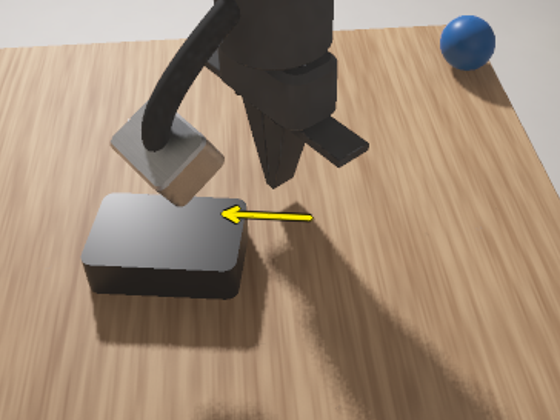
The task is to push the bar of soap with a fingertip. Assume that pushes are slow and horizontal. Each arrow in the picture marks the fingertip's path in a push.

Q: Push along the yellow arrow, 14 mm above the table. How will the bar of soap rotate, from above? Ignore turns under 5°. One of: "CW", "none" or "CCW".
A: CCW

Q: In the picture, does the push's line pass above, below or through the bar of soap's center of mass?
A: Above it

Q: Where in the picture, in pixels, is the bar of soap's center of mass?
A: [169, 244]

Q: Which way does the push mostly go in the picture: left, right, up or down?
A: left
